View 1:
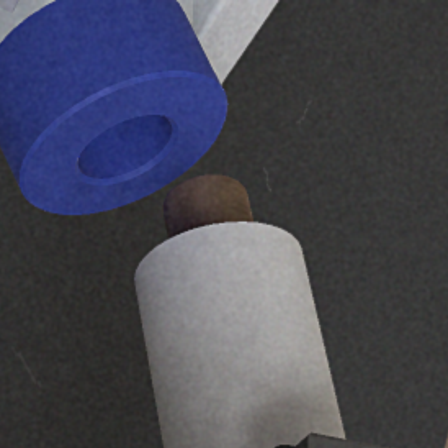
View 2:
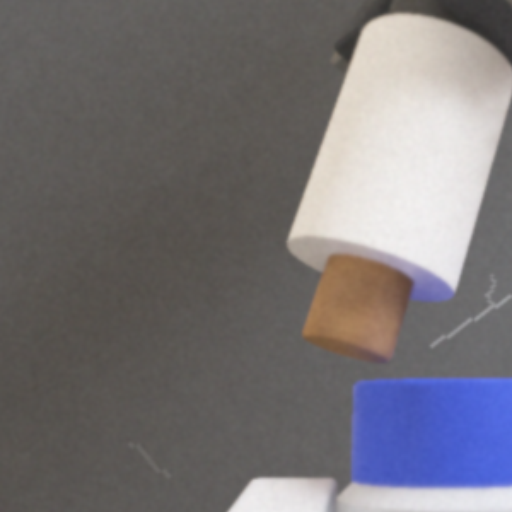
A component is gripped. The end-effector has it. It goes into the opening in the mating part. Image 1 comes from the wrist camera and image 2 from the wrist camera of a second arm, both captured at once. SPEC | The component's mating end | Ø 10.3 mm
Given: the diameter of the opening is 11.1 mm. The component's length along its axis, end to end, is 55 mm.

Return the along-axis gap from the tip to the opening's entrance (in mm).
4 mm

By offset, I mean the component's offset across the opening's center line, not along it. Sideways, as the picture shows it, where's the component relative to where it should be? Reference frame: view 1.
Too far right

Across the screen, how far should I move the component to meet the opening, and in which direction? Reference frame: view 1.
5 mm to the left

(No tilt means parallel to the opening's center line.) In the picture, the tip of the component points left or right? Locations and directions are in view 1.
right

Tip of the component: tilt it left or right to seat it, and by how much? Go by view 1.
Left by 13°

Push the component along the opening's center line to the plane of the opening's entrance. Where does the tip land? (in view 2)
(345, 382)

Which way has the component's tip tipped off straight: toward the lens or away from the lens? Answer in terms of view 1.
Away from the lens, by 11°.

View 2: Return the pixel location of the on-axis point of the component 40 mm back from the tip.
(442, 48)

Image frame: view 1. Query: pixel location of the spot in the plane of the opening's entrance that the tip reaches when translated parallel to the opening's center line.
(191, 173)

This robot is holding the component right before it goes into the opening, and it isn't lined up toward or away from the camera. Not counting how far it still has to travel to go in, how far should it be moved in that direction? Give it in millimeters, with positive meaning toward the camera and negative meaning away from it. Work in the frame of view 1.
+12 mm

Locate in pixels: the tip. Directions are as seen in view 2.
(345, 349)

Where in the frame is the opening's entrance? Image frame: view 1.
(127, 151)

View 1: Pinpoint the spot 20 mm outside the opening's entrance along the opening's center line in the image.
(207, 314)

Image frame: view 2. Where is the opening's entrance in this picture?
(463, 381)

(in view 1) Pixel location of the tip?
(204, 199)

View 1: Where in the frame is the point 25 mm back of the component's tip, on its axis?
(243, 391)
